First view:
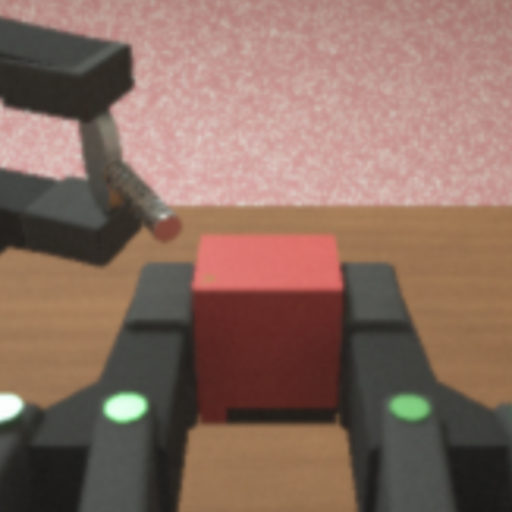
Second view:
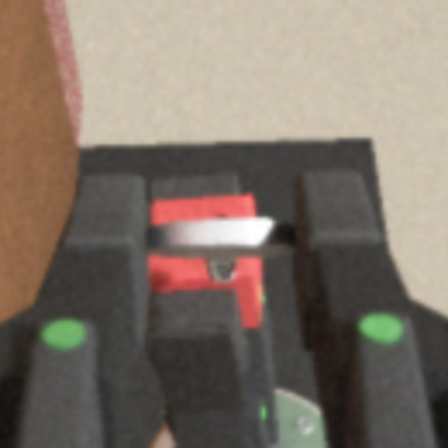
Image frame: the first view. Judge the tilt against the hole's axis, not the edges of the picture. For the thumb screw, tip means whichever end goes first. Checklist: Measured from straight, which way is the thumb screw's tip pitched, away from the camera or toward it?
The tip is pitched 3° away from the camera.
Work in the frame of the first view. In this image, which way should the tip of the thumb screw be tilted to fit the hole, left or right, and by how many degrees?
Left, 31 degrees
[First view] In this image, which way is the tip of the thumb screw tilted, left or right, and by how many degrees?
Right, 31 degrees
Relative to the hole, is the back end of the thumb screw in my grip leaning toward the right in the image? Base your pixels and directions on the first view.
No
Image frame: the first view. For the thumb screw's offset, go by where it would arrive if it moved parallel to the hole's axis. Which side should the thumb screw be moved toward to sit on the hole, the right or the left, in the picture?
right
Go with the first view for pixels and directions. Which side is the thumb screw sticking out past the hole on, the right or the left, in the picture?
left
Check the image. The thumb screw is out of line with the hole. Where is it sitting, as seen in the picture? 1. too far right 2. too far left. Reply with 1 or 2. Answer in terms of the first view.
2
